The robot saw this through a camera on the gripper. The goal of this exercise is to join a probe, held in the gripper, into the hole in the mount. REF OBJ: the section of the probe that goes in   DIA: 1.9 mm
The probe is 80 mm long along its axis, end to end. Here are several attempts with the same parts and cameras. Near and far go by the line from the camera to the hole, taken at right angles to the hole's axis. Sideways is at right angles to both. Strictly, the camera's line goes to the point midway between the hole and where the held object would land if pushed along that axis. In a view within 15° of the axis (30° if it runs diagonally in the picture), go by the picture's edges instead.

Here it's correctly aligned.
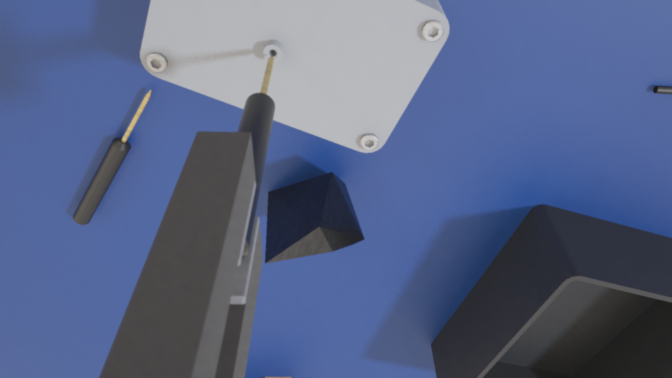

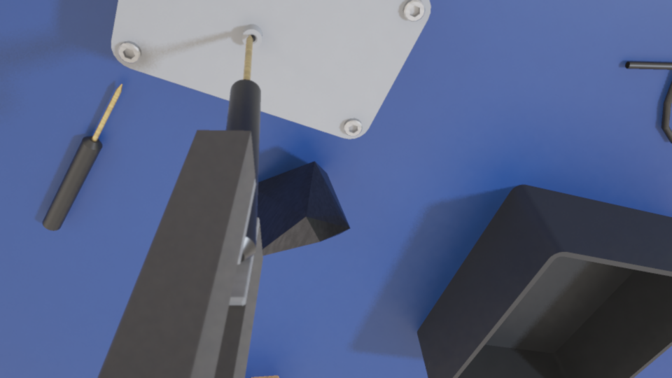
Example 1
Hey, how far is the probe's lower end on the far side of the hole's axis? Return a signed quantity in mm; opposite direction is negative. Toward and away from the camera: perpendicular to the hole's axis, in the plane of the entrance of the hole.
-1

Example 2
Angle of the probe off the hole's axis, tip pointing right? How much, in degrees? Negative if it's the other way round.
-1.4

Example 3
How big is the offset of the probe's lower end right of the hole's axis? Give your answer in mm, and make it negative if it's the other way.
-1

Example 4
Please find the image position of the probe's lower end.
(250, 35)

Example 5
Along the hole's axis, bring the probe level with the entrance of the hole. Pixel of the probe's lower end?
(250, 34)

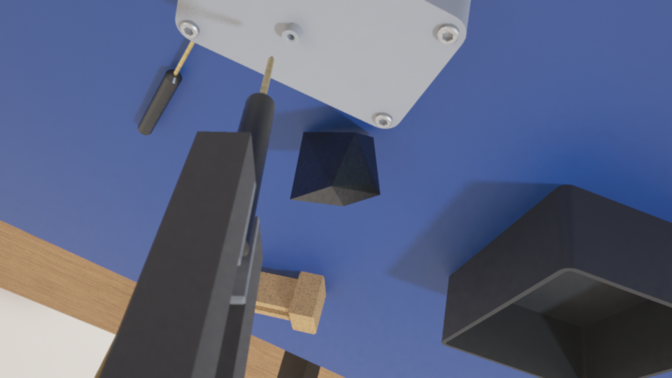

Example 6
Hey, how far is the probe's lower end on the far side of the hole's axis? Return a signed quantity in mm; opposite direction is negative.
-1

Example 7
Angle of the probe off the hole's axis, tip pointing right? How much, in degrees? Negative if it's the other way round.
-5.3

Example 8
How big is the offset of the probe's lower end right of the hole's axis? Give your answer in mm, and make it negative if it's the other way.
-3

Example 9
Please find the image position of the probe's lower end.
(272, 56)

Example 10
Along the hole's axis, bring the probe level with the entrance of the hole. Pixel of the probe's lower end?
(283, 32)

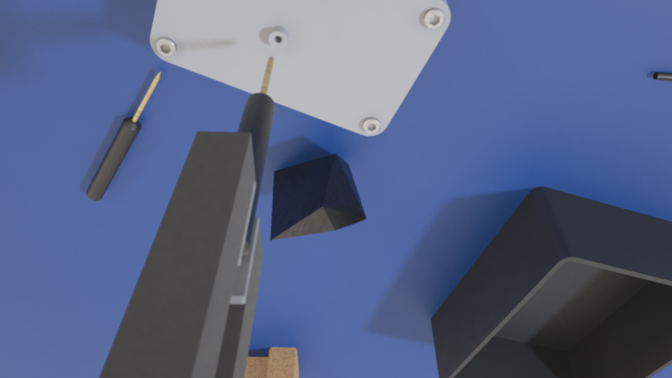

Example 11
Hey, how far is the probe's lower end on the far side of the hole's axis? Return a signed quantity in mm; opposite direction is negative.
1

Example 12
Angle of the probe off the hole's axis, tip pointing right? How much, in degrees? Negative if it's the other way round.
-0.2

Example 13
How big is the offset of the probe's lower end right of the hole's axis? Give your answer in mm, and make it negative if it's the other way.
-1

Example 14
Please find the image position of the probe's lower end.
(272, 56)

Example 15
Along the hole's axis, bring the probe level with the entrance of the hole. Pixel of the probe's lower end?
(275, 42)

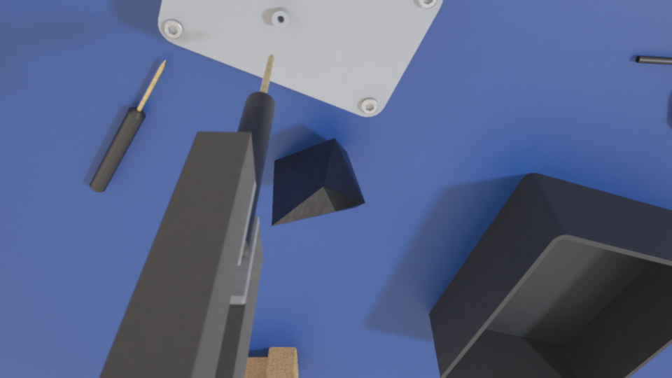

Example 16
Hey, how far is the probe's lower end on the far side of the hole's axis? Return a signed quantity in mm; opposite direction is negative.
3

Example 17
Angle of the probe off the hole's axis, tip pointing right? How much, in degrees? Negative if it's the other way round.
-0.1

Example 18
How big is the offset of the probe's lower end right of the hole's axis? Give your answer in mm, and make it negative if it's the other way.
0

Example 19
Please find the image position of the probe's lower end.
(272, 54)

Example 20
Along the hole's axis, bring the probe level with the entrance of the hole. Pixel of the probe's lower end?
(278, 27)
